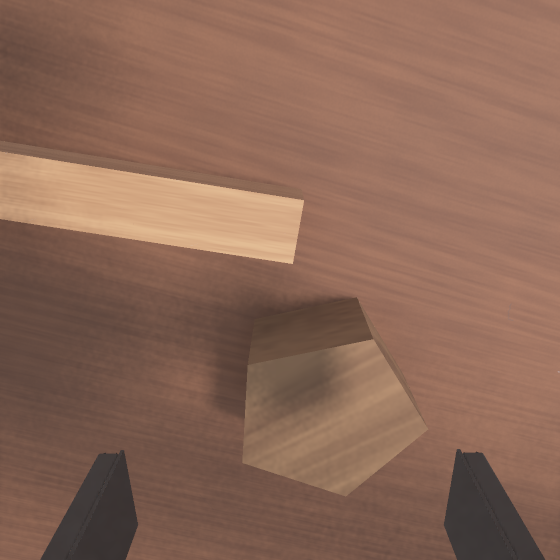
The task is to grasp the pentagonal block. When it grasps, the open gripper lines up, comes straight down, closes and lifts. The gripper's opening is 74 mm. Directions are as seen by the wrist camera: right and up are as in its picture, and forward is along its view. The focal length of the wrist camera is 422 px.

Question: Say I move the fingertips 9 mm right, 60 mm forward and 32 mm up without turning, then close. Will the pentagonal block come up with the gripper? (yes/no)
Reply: yes

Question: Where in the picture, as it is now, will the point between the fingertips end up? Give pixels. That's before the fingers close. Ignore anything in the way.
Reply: (310, 324)

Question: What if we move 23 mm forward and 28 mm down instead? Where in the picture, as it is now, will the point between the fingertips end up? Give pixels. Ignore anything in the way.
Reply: (287, 548)

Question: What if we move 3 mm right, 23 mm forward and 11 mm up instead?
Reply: (297, 411)

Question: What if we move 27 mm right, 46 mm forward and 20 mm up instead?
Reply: (367, 363)

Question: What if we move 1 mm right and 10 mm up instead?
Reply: (295, 443)

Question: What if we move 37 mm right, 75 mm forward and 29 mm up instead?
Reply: (376, 328)

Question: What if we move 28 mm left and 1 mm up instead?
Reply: (169, 484)
